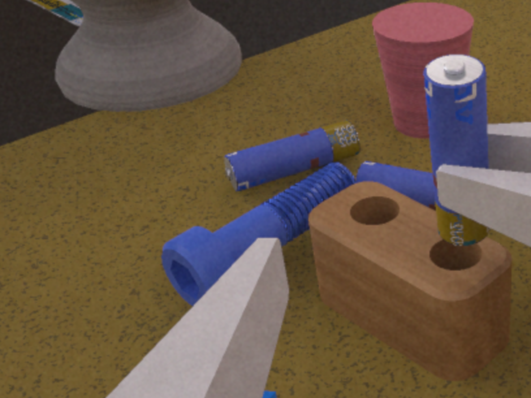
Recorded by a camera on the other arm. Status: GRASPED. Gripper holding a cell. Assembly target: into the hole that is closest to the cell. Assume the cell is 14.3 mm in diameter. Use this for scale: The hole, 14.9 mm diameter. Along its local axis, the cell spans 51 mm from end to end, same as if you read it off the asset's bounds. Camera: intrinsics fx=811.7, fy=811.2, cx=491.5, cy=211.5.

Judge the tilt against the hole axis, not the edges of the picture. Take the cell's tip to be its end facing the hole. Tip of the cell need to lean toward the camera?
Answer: Yes

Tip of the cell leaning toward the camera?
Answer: No

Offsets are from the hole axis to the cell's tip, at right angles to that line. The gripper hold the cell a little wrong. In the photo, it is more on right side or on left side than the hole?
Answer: Right side

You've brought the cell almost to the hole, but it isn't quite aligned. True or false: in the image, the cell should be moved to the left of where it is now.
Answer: True

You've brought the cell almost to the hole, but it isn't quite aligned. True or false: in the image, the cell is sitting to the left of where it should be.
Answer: False

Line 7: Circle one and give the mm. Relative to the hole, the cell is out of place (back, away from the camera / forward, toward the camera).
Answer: Forward, toward the camera, 1.5 mm

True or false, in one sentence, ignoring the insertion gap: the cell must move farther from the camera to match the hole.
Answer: True, it must move farther from the camera.

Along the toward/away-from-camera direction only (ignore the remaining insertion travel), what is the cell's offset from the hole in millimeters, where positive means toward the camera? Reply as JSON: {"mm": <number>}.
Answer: {"mm": 1.5}

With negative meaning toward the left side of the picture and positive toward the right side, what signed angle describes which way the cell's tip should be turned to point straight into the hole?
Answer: -2°
